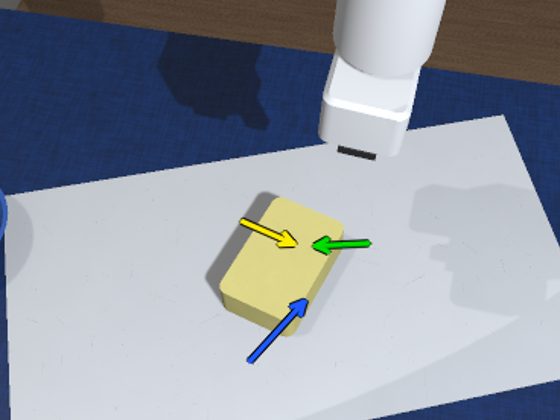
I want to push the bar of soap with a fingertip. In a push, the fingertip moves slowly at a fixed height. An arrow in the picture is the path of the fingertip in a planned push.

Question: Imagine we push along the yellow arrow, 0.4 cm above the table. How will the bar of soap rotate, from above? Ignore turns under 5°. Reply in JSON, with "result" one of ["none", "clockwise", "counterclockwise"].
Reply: {"result": "clockwise"}
